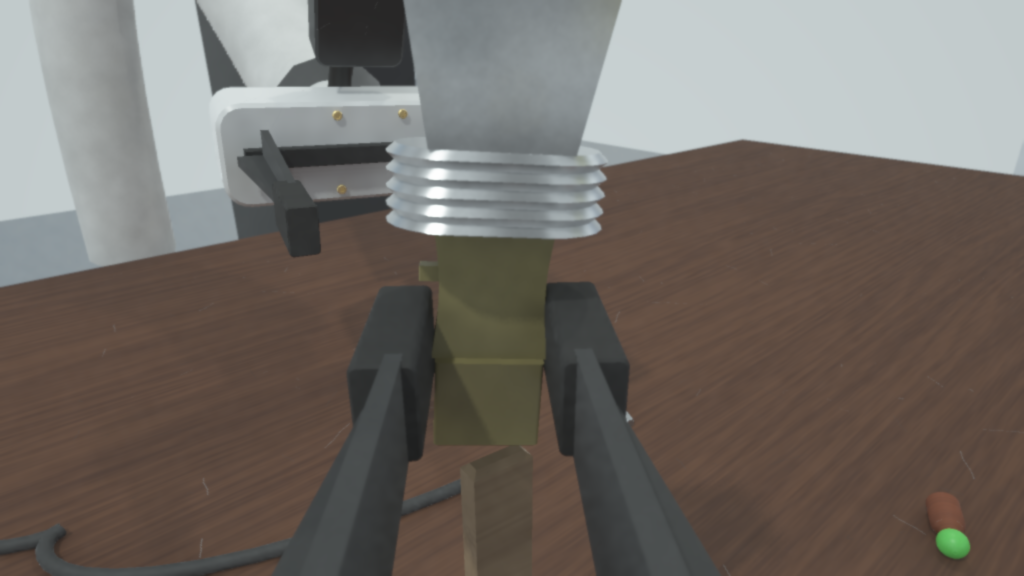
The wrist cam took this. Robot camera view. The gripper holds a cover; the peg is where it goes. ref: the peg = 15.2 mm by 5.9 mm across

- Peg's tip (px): (496, 456)
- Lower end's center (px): (484, 429)
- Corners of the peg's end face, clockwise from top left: (469, 462), (515, 443), (523, 449), (476, 470)
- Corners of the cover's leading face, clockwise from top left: (434, 414), (530, 415), (537, 446), (433, 446)
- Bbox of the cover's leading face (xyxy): [433, 414, 537, 446]
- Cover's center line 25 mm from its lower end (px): (489, 321)
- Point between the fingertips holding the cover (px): (488, 324)
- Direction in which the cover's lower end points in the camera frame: [-0.06, 0.95, 0.32]
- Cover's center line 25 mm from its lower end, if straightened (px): (481, 325)
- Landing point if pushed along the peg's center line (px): (485, 454)
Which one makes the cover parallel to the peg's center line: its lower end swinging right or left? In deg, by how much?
4 deg right
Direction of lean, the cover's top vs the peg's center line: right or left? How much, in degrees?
4 deg right
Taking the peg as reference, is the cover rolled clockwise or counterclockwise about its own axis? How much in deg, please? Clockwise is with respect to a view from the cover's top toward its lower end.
29 deg clockwise
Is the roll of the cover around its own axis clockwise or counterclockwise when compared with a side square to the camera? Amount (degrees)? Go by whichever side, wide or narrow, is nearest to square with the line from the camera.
4 deg counterclockwise
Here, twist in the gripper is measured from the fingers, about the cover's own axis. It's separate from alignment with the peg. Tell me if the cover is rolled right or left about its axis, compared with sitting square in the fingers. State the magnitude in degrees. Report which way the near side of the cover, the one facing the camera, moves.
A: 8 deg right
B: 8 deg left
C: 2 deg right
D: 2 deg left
C
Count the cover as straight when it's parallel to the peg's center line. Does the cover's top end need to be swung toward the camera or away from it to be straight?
The top end needs to be swung toward the camera.
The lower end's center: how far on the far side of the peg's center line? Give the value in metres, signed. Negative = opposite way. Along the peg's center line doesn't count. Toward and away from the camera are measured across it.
0.0008
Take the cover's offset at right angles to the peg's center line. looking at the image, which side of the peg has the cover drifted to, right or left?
left
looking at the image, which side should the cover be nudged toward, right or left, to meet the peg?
right
